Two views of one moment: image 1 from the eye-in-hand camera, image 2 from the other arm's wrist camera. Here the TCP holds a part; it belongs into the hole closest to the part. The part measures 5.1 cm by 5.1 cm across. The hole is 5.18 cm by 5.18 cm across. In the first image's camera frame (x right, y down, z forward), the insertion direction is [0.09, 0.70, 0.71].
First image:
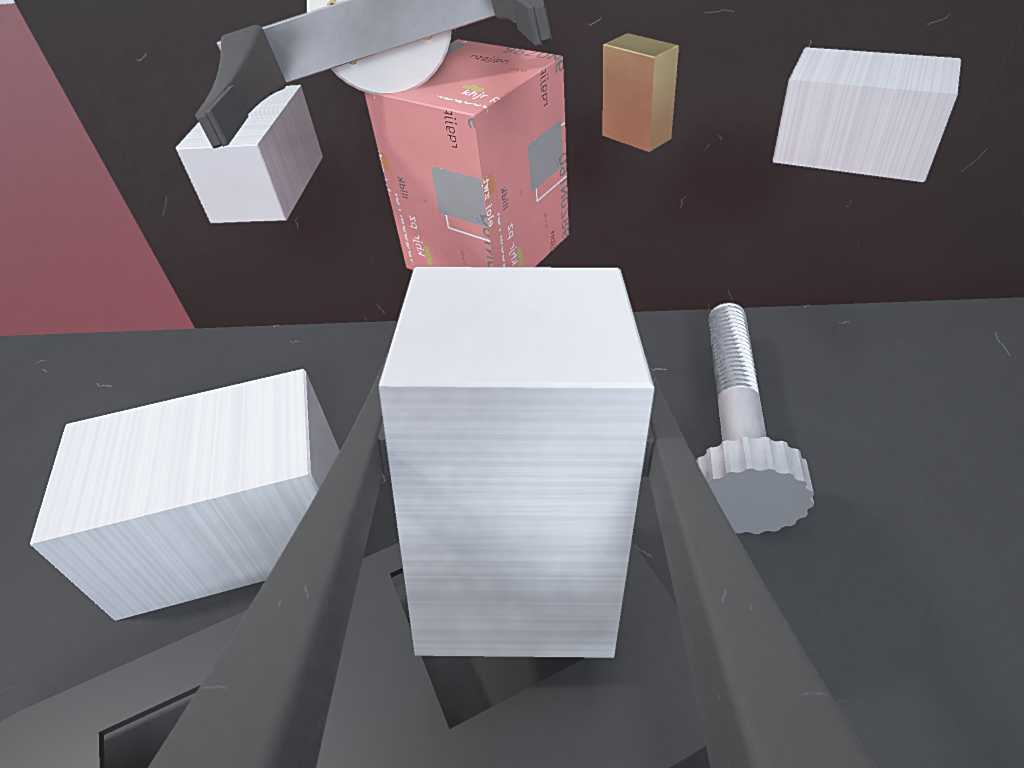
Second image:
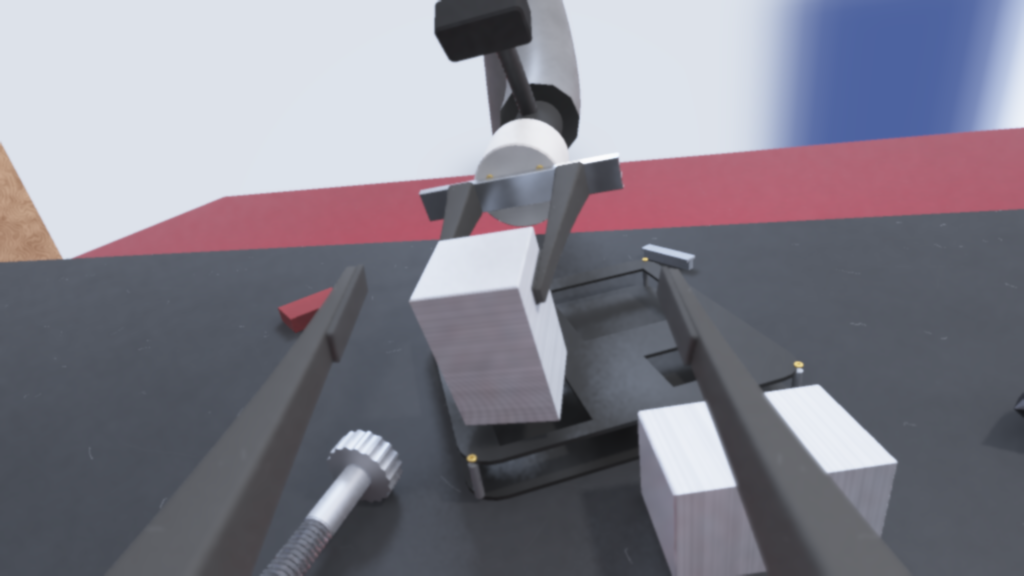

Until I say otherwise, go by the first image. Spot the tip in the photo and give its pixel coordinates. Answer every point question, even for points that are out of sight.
(514, 578)
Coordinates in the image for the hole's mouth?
(497, 605)
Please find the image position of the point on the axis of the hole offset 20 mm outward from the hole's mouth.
(490, 571)
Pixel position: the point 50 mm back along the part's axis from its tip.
(515, 444)
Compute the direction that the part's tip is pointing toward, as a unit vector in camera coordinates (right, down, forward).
[0.00, 0.82, 0.57]
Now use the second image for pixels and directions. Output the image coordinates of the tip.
(518, 387)
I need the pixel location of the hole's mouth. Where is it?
(533, 404)
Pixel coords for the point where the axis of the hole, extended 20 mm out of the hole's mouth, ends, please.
(528, 375)
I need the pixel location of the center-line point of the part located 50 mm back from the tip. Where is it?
(494, 319)
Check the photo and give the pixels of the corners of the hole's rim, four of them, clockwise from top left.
(480, 391), (561, 370), (593, 419), (499, 446)
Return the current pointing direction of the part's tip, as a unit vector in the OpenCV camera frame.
[0.26, 0.79, 0.55]
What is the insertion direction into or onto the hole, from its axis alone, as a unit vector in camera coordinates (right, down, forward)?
[0.14, 0.90, 0.42]
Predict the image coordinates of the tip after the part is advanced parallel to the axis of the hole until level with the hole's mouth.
(521, 406)
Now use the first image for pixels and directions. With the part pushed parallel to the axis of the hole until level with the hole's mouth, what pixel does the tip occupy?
(518, 599)
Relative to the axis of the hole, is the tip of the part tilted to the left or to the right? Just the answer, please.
Left
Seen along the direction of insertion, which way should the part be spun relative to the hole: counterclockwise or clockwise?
It should be spun counterclockwise.
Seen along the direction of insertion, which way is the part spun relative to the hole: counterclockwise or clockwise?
It's spun clockwise.
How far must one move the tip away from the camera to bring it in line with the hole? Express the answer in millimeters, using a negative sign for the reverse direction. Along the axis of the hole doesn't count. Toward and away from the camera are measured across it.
0
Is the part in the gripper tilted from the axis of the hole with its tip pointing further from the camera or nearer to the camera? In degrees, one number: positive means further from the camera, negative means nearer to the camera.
-9
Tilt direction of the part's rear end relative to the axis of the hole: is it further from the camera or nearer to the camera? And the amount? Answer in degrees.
Further, 9°
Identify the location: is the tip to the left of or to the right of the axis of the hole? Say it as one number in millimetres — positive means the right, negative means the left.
7
